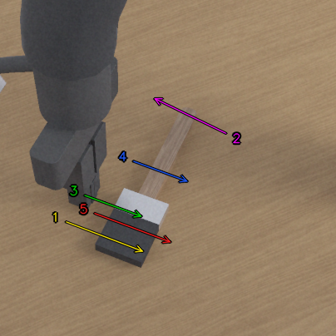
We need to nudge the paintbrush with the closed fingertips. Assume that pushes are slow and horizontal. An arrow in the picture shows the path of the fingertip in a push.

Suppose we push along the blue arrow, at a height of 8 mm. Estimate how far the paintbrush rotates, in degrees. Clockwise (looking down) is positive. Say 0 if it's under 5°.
33
